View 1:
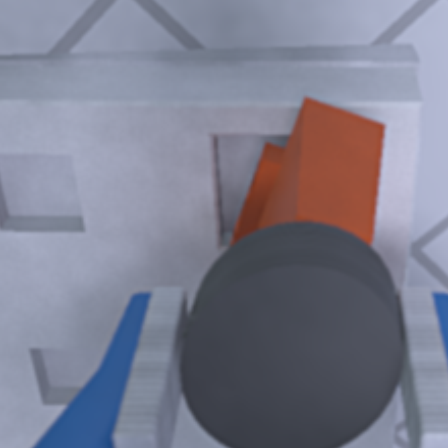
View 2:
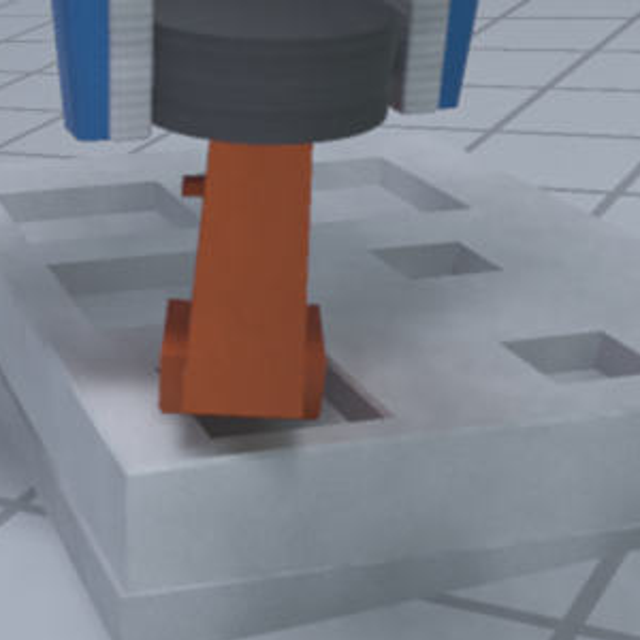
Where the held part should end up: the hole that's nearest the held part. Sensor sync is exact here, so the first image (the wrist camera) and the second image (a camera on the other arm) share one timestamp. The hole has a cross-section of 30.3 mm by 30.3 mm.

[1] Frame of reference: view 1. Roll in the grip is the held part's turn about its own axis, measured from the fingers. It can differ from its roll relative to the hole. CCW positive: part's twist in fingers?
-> -20°

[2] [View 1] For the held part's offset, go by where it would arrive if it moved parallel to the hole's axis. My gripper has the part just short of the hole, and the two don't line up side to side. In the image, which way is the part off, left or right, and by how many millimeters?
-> Right, 5.1 mm

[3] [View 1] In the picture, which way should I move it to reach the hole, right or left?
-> left

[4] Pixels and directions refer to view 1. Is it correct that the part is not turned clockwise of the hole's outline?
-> No

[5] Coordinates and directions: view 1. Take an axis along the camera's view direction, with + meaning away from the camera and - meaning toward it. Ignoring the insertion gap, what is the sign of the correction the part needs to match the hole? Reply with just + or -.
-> -
